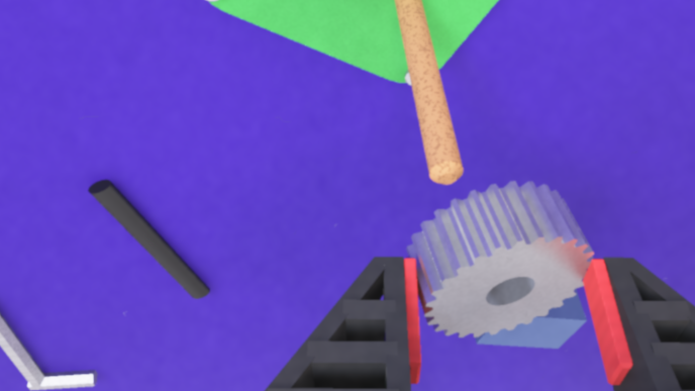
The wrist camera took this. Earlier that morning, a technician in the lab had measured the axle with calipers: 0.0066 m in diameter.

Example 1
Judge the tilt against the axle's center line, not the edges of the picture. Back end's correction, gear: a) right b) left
b
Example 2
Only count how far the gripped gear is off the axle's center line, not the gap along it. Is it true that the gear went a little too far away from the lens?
Yes
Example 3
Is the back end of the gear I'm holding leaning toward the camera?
No.
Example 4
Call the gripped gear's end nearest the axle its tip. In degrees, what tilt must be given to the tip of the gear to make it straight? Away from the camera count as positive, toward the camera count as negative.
+3°
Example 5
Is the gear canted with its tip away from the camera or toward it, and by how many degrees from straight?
Tip toward the camera, 3°
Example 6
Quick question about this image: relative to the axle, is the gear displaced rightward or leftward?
It's displaced rightward.
